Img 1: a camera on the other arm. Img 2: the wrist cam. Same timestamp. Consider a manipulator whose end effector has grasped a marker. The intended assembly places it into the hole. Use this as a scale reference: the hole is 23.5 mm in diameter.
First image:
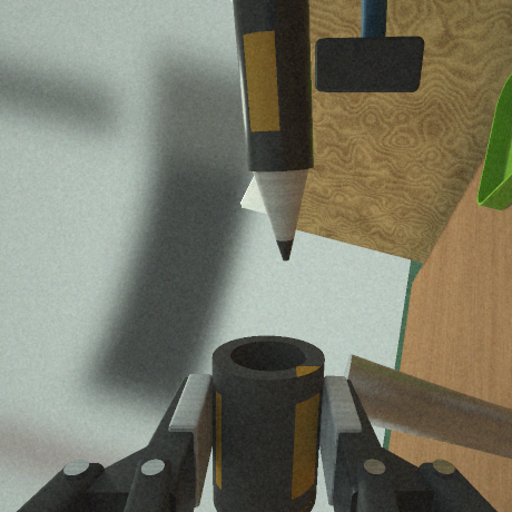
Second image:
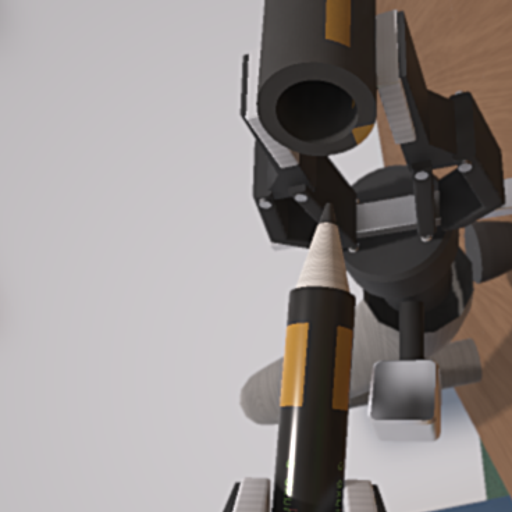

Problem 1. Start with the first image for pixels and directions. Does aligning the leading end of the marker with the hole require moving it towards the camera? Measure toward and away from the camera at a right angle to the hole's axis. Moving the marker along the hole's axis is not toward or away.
no
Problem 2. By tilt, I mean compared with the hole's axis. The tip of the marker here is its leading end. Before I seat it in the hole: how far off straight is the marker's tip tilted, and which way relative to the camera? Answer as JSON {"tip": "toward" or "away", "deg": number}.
{"tip": "away", "deg": 8}
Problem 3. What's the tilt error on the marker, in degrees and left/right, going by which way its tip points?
5° right
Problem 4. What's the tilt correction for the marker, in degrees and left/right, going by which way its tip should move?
5° left
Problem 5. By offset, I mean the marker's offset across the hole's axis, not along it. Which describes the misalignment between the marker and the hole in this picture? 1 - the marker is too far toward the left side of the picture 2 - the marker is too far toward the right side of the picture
2
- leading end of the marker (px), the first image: (286, 260)
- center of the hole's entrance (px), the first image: (269, 354)
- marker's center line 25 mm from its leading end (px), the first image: (280, 169)
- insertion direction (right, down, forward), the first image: [-0.05, 0.97, 0.23]
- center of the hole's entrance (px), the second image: (317, 114)
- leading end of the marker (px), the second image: (329, 204)
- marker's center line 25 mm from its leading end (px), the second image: (322, 294)
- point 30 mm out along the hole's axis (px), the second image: (313, 205)
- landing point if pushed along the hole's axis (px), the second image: (331, 114)
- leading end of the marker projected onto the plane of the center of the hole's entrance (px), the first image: (282, 356)
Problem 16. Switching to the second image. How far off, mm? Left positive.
-4.2 mm
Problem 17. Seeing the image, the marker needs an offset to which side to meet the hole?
The left
